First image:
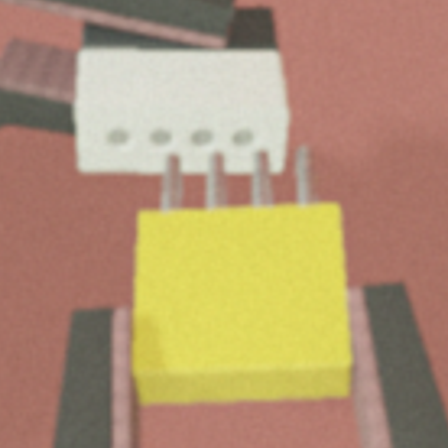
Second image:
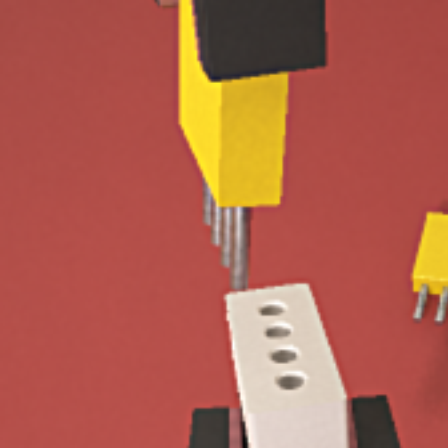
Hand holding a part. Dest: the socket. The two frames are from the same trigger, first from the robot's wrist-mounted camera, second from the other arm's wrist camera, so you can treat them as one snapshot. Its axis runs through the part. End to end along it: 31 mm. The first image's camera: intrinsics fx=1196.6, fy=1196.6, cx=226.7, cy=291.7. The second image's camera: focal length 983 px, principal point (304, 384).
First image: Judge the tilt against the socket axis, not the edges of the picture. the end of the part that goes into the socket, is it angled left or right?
right
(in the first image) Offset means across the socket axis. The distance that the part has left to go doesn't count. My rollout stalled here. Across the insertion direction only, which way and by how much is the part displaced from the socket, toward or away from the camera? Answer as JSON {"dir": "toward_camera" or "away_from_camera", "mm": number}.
{"dir": "toward_camera", "mm": 4.2}
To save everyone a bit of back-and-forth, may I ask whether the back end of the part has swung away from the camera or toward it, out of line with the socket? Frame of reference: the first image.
Away
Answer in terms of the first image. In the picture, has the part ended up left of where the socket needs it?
No
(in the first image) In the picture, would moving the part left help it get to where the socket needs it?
Yes
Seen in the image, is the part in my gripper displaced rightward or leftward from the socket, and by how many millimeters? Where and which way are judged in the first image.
Rightward, 6.6 mm
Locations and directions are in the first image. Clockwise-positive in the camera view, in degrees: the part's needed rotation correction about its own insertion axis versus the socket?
6°
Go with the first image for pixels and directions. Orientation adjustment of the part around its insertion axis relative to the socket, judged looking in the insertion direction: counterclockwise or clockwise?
clockwise
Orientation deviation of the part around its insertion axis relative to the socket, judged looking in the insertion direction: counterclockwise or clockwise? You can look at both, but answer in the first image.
counterclockwise
